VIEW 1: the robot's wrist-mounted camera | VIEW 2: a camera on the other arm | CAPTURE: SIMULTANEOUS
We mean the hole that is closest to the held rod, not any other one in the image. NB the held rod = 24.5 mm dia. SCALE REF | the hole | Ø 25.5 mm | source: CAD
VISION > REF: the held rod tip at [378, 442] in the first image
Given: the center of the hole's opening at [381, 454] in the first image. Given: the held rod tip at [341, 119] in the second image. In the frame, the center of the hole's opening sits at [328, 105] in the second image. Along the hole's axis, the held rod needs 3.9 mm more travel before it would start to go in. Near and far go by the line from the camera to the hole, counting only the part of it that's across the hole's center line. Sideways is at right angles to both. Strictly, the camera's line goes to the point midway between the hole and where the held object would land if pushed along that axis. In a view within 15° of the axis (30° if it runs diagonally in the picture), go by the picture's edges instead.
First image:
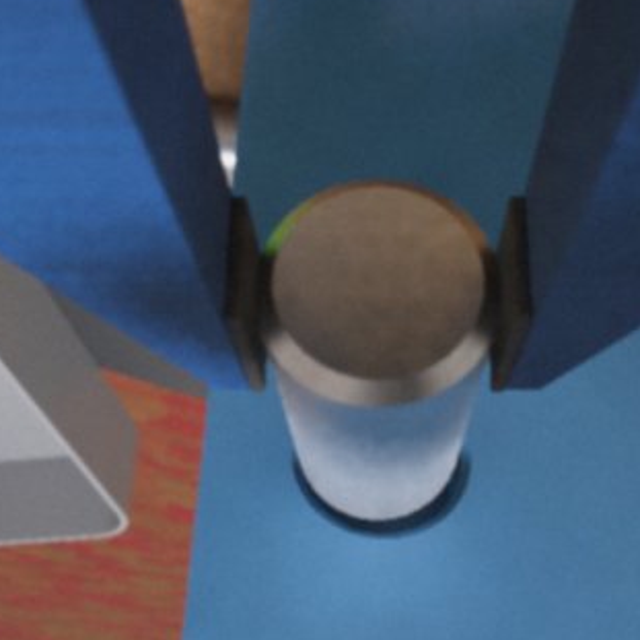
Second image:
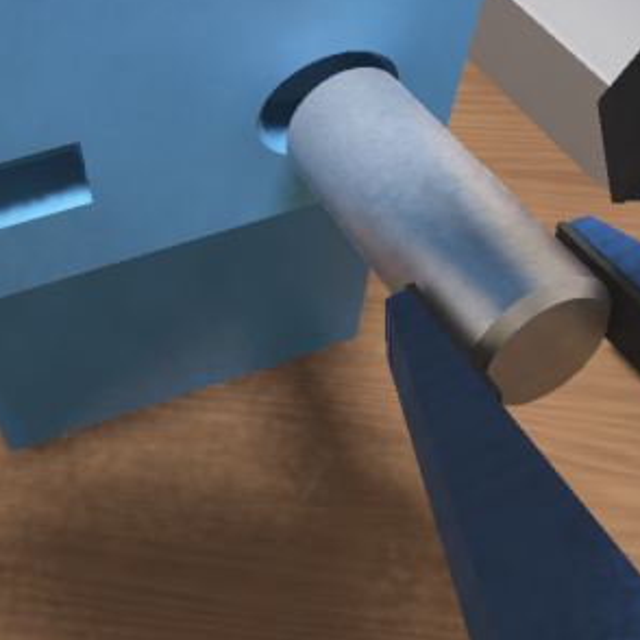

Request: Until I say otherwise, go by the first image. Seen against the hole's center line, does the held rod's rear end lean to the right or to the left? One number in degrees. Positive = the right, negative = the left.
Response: -2
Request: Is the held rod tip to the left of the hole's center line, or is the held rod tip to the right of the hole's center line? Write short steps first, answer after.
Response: Tip at [378, 442], hole at [381, 454]
Gap along the axis ≈ 3.9 mm
Pushed straight in, it lands at [375, 454]
Its miss has a component of 5.7 px to the left
Scale that way ≈ 6.36 px/mm
Offset = 5.7 / 6.36 = 0.9 mm
Answer: Left
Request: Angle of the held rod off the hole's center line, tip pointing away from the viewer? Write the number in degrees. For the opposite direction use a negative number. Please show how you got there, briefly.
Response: If it were straight, the held rod would be seen about 30° from end-on
It's seen about 15° from end-on
Its rear end leans 30 - 15 = 15° toward the viewer, so its tip points away from the viewer
Answer: 15
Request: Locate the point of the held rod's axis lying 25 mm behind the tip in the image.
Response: [378, 392]
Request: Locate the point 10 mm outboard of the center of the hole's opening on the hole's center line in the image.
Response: [387, 422]
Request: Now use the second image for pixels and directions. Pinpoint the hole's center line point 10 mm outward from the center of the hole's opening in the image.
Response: [349, 146]
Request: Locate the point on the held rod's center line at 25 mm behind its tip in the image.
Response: [412, 201]
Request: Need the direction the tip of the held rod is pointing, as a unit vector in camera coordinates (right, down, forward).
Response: [-0.40, -0.55, 0.73]
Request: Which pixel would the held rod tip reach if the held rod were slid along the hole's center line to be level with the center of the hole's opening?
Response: [333, 104]
